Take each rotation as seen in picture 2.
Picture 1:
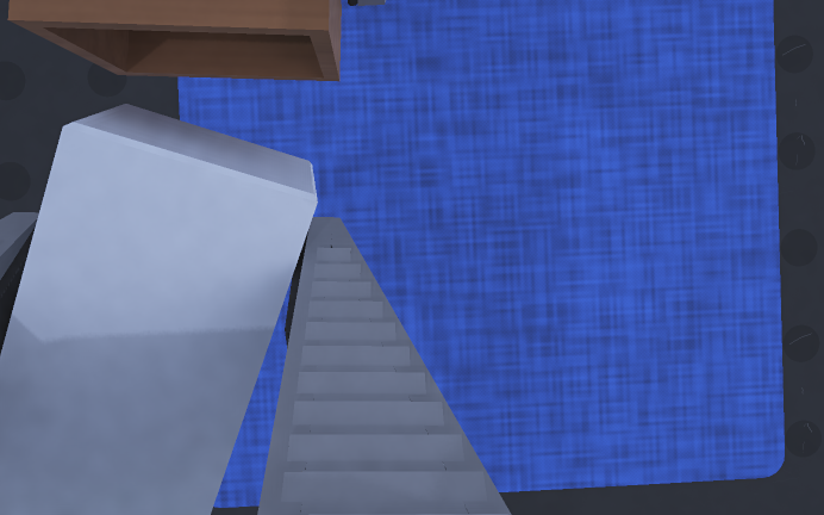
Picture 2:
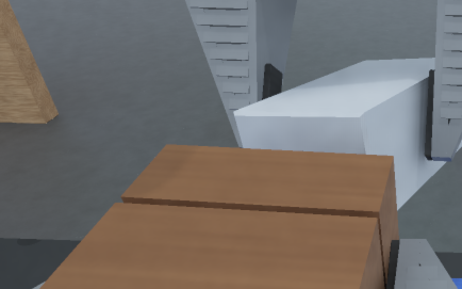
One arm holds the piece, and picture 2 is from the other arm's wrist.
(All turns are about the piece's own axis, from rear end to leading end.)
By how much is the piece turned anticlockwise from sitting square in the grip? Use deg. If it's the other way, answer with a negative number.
+8
